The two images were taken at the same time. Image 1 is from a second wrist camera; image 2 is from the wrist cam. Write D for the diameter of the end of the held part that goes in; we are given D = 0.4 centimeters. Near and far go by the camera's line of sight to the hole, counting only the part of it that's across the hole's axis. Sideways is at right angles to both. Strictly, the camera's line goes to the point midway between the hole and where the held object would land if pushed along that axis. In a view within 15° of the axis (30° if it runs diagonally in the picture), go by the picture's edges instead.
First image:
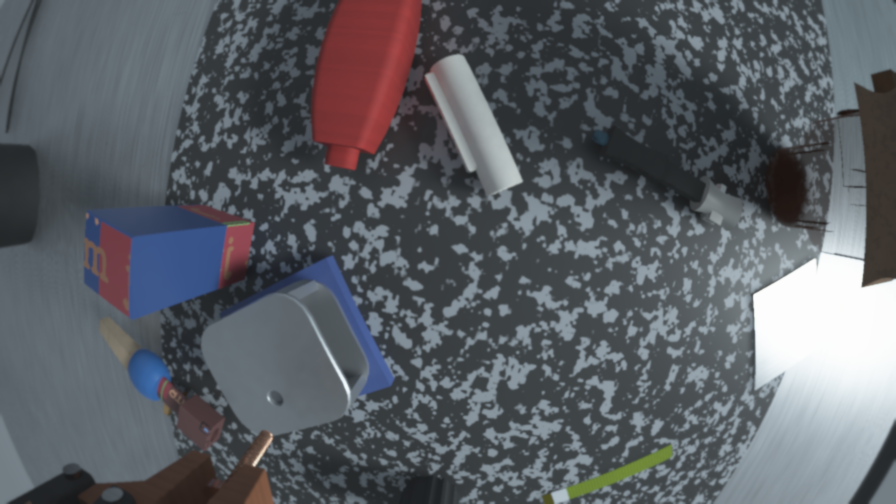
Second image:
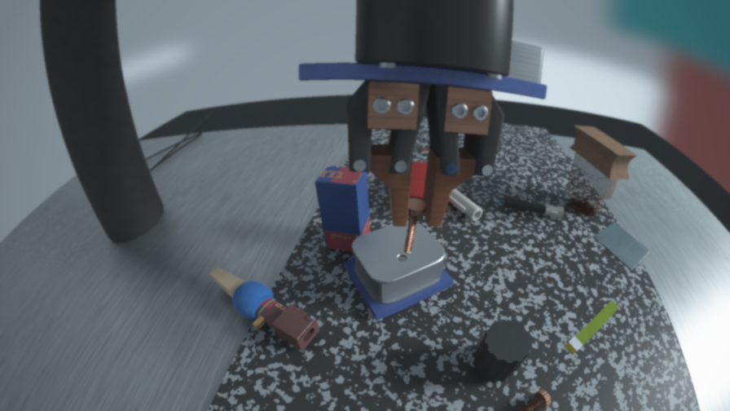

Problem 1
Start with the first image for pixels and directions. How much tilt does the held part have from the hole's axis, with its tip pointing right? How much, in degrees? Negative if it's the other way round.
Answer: -4
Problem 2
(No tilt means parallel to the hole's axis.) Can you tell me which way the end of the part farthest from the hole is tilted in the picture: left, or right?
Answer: Right
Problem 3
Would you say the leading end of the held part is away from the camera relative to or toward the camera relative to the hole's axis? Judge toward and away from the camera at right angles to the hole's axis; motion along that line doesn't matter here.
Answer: away
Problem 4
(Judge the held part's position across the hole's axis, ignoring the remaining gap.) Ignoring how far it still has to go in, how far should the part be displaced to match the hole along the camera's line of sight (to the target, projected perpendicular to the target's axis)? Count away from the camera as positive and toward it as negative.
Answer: -3 mm
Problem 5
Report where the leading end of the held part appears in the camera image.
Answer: (266, 435)
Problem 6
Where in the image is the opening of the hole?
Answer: (275, 398)
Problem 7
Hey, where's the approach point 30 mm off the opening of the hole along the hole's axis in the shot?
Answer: (217, 455)
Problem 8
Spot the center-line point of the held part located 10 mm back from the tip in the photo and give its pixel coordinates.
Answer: (252, 456)
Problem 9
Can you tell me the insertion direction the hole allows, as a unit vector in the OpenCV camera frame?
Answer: [0.08, -0.13, 0.99]
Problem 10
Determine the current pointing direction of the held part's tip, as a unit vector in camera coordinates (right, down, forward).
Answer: [-0.02, -0.13, 0.99]
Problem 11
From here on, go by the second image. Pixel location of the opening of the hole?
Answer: (402, 257)
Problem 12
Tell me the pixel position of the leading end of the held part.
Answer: (407, 250)
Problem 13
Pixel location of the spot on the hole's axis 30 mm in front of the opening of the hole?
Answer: (403, 211)
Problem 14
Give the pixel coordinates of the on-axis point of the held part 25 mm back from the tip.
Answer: (415, 209)
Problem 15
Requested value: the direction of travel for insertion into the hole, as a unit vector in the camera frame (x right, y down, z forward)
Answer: [0.05, 0.82, 0.56]
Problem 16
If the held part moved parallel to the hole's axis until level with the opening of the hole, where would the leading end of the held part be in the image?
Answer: (406, 265)
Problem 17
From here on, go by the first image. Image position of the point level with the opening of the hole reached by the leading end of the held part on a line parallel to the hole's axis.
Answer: (283, 416)
